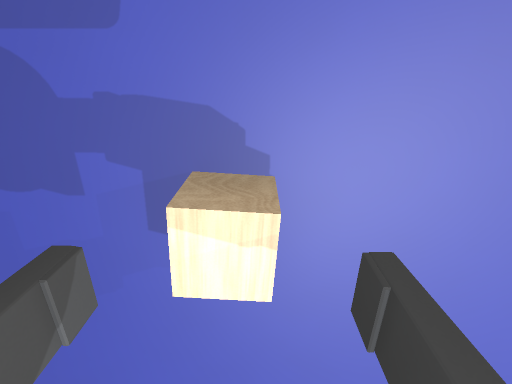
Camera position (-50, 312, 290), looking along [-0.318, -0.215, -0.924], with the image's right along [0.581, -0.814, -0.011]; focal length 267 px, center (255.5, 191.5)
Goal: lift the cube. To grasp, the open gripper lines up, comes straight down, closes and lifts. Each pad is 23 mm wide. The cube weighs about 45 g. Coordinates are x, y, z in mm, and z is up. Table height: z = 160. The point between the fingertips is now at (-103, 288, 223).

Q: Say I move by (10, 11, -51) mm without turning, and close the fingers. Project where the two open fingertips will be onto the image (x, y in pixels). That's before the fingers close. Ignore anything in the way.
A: (140, 179) and (317, 183)

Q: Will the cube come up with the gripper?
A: Yes

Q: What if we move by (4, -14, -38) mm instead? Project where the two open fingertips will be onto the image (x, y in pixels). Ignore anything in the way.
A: (173, 228) and (357, 232)

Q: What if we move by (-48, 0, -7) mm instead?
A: (55, 342) and (264, 346)

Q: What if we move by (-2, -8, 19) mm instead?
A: (76, 346) and (398, 353)
